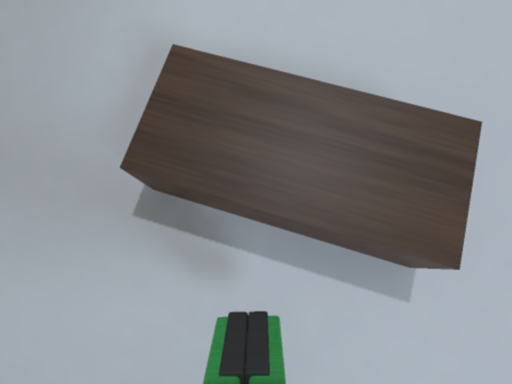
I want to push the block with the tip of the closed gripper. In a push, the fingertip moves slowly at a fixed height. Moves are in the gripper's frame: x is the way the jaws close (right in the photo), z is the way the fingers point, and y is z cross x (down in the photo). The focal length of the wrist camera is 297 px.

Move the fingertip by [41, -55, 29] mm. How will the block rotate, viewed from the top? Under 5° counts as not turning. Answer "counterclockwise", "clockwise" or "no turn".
counterclockwise

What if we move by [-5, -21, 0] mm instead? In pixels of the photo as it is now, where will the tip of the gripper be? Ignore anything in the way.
[234, 280]

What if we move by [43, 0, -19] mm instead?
[371, 360]

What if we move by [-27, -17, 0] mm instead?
[179, 288]

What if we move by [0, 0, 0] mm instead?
[248, 325]

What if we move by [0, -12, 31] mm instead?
[250, 263]

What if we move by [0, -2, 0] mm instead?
[248, 320]
